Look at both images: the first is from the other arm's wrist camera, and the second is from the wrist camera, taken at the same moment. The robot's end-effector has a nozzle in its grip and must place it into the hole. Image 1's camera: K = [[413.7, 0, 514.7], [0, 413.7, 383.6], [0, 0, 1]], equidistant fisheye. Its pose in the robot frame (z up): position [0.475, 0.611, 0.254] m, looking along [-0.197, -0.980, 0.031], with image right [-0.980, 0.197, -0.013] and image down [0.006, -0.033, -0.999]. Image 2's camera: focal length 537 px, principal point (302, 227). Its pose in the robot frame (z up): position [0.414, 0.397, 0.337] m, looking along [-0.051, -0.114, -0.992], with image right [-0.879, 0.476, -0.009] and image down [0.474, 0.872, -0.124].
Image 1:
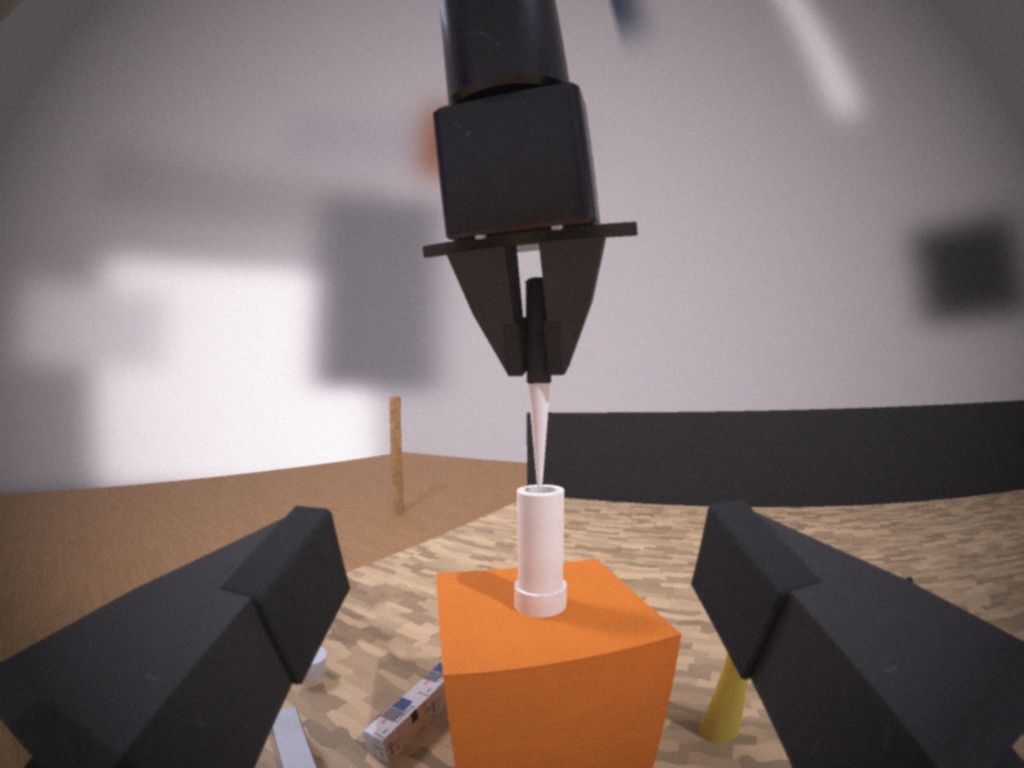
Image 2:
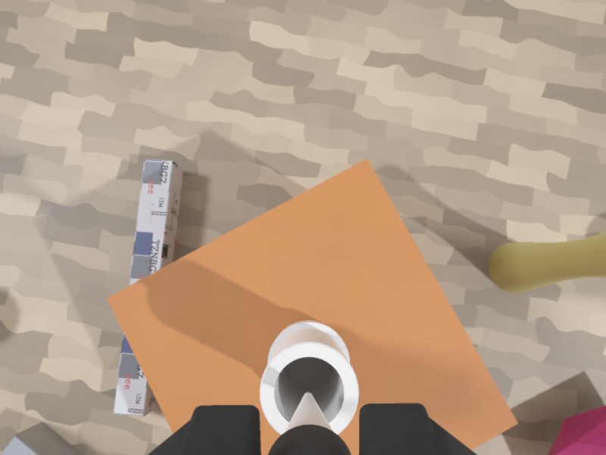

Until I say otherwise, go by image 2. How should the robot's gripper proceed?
It's lined up and straight, so guide it straight in.
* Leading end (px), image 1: (539, 488)
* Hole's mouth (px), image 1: (540, 489)
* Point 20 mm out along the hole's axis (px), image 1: (540, 449)
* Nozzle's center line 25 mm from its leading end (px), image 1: (539, 437)
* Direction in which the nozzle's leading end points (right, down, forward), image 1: [0.01, 1.00, -0.03]
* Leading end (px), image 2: (308, 397)
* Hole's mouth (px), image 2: (309, 392)
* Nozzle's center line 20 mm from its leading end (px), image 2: (308, 416)
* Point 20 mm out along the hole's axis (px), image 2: (309, 411)
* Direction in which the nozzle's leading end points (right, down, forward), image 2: [0.01, 0.12, 0.99]
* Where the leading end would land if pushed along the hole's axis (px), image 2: (308, 396)
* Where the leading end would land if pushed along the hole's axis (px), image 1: (539, 490)
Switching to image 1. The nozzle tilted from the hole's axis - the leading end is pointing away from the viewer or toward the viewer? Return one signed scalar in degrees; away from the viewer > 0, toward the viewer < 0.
0.1
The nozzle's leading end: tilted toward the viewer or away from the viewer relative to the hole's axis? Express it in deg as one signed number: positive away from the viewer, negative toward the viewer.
0.1
